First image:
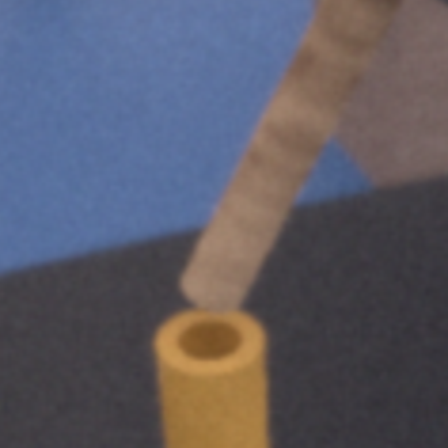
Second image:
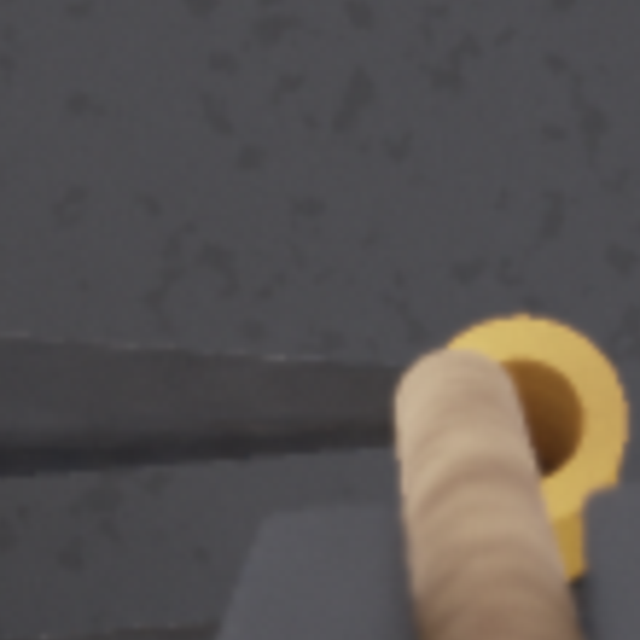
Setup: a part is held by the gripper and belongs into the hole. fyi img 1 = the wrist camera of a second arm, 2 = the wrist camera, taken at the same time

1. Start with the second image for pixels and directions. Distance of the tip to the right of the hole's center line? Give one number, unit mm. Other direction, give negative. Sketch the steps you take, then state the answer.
Tip at [456, 405], hole at [520, 421]
Gap along the axis ≈ 9.6 mm
Pushed straight in, it lands at [459, 436]
Its miss has a component of 61.7 px to the left
Scale that way ≈ 15.76 px/mm
Offset = 61.7 / 15.76 = 3.9 mm
=> -3.9
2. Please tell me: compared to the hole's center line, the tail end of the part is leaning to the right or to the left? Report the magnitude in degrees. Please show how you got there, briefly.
Tip at [456, 405]
30 mm back along its center line: [480, 541]
If it were straight, that would be at [444, 280]
The difference has a component of 35.3 px to the right
At about 20.17 px/mm, that's 35.3 / 20.17 = 1.8 mm
Its tail end leans asin(1.8 / 30) = 3° that way, so its tip points to the left
=> Right, 3 degrees
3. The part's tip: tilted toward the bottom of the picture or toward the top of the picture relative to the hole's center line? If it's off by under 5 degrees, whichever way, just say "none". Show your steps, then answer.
Tip at [456, 405]
30 mm back along its center line: [480, 541]
If it were straight, that would be at [444, 280]
The difference has a component of 249.6 px toward the bottom of the picture
At about 19.81 px/mm, that's 249.6 / 19.81 = 12.6 mm
Its tail end leans asin(12.6 / 30) = 25° that way, so its tip points toward the top of the picture
=> Up
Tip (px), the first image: [208, 296]
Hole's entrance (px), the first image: [209, 340]
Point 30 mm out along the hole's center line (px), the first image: [197, 124]
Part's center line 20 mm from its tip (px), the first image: [279, 158]
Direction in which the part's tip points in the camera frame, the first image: [-0.43, 0.72, 0.54]
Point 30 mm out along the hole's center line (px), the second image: [523, 306]
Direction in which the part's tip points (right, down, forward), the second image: [-0.06, -0.31, 0.95]
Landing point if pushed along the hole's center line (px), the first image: [212, 360]
